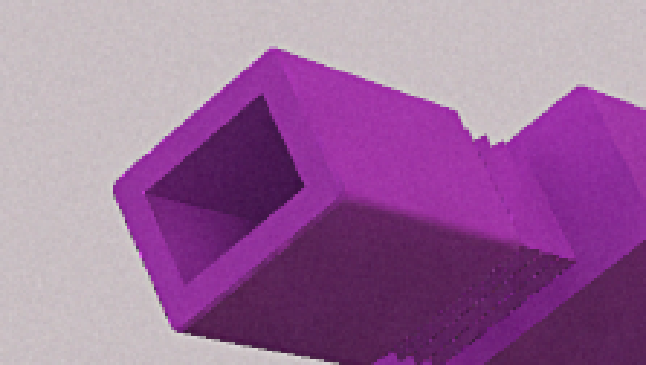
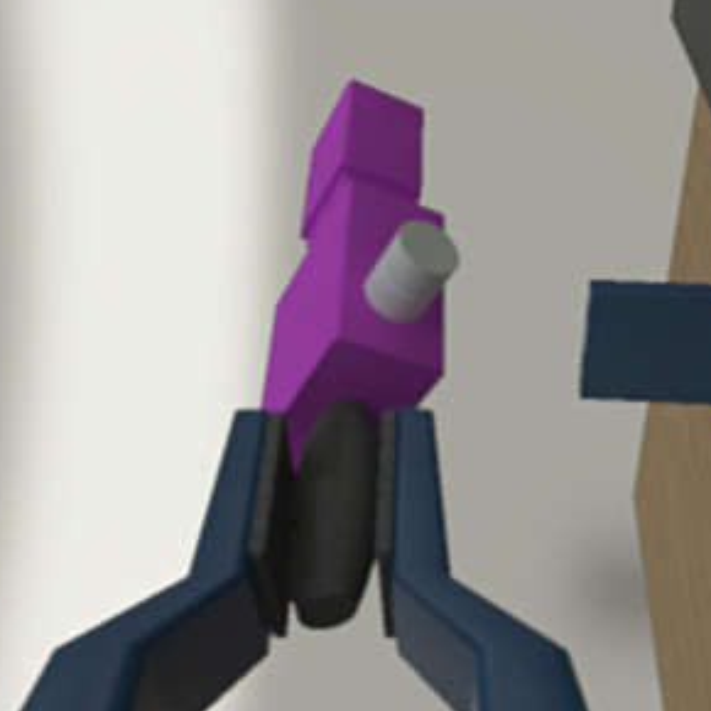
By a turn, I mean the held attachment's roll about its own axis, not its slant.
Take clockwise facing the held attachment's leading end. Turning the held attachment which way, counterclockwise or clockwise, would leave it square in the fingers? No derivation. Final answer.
Clockwise

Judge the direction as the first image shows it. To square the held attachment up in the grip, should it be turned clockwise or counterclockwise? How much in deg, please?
Clockwise, 27°

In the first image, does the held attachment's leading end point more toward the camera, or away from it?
Toward

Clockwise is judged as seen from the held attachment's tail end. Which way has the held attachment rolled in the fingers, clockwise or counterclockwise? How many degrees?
Clockwise, 27°

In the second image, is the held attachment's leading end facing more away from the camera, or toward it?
Away

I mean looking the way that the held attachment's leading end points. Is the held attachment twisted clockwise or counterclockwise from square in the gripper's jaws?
Clockwise
